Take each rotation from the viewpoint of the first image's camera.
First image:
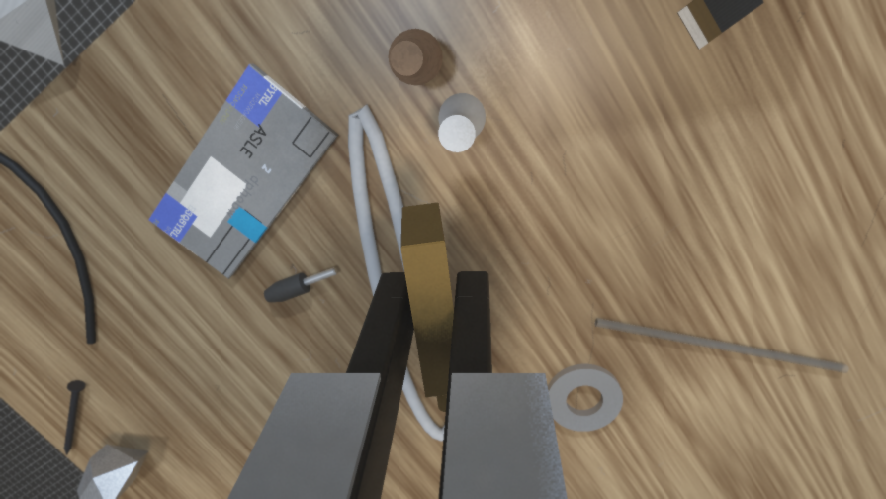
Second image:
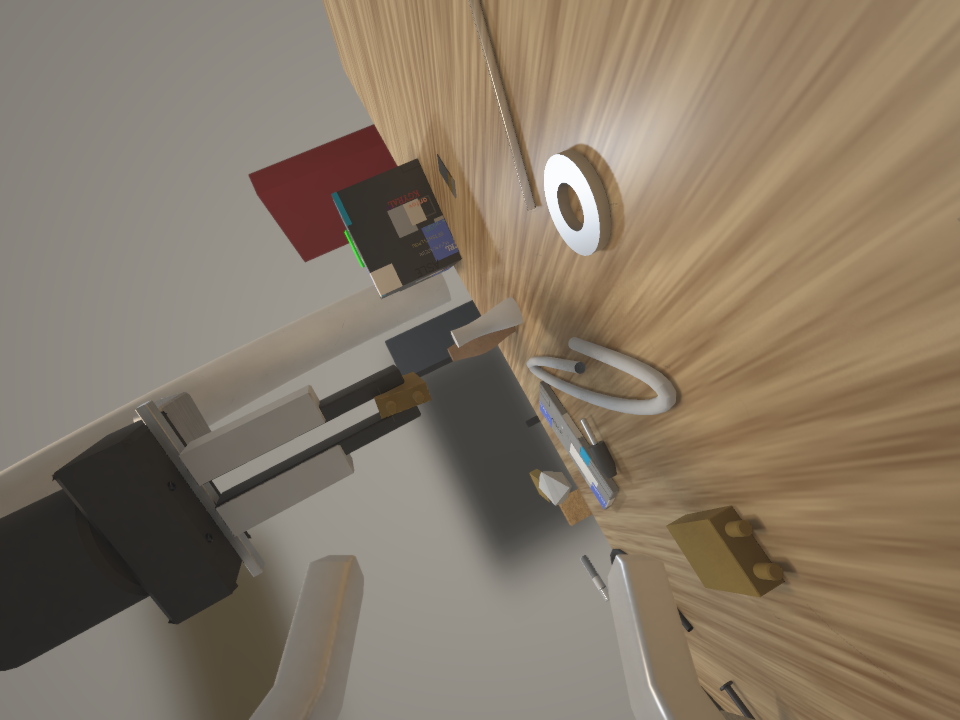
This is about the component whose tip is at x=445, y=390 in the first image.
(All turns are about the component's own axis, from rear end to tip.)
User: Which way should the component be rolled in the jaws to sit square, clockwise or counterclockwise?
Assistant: Clockwise
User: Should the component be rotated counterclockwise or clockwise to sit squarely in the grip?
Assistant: Clockwise
